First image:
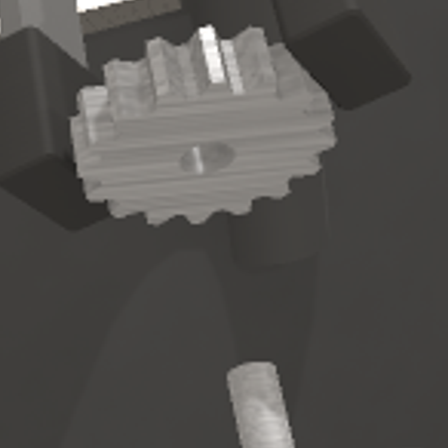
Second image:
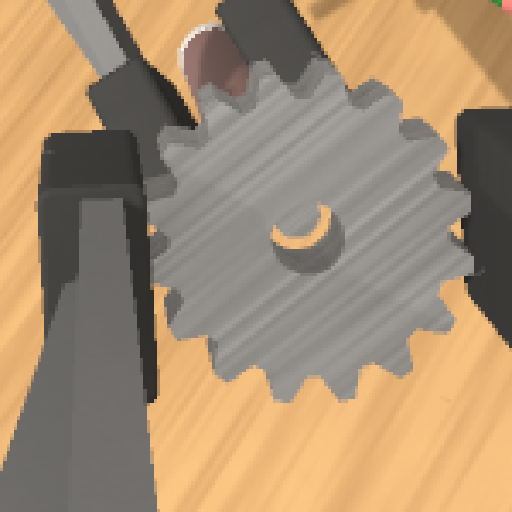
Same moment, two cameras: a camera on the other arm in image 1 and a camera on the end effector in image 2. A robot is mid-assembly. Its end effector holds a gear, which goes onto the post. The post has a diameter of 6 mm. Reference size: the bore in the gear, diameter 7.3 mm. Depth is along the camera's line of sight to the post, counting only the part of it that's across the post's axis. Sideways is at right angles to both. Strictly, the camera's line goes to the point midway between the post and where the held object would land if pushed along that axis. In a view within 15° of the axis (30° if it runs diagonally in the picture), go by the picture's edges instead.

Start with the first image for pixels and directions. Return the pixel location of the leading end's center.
(207, 159)
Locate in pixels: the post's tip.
(251, 372)
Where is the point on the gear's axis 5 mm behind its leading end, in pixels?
(200, 126)
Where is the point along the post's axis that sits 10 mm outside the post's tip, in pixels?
(235, 299)
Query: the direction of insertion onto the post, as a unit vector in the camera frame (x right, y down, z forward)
[0.13, 0.86, -0.50]
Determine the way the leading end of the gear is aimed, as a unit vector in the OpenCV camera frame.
[0.13, 0.86, -0.50]
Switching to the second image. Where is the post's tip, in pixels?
(295, 213)
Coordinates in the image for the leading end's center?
(295, 214)
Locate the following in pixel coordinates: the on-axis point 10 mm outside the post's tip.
(309, 238)
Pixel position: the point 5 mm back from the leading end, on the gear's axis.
(303, 229)
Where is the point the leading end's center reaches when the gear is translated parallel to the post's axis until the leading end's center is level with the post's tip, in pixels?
(263, 152)
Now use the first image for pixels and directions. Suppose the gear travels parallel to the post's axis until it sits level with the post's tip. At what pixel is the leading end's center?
(249, 345)
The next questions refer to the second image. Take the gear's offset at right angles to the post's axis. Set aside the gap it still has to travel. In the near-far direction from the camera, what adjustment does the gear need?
Move it farther from the camera.
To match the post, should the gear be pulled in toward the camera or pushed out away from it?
Pushed out
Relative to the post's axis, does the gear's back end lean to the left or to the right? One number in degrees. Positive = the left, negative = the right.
0.0
